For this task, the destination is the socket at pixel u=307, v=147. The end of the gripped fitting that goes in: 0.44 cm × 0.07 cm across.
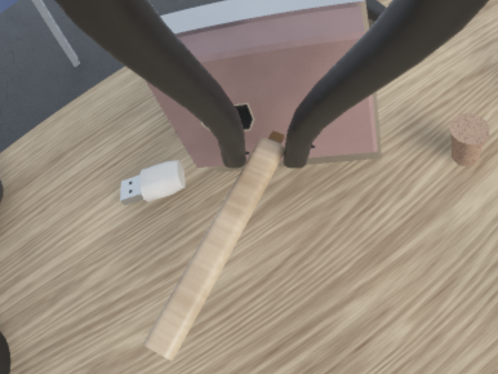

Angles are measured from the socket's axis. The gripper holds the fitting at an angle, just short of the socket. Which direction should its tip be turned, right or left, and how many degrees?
Left, 20 degrees
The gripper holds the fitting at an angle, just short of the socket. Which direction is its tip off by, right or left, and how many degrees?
Right, 20 degrees
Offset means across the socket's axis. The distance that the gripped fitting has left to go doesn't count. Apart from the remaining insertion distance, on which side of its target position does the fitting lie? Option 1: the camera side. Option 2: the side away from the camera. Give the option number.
1
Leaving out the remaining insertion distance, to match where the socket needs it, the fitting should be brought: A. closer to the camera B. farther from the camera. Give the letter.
B
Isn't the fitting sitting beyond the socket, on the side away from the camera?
No
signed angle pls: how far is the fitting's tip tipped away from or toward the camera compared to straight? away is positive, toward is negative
-8°
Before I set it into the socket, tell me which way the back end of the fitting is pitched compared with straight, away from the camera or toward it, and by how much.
Away from the camera by 8°
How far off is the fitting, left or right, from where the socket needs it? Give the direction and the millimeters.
9.7 mm left
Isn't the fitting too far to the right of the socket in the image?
No
